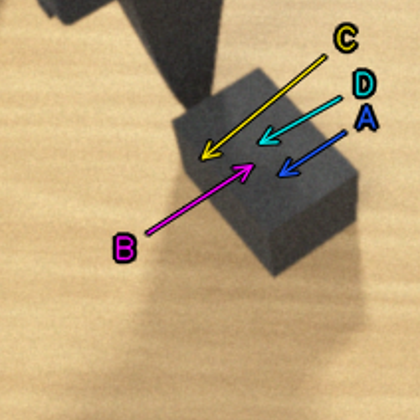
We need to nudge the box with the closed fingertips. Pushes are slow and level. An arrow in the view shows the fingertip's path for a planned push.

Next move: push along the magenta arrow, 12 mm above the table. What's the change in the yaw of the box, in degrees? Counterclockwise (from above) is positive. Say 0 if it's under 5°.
-33
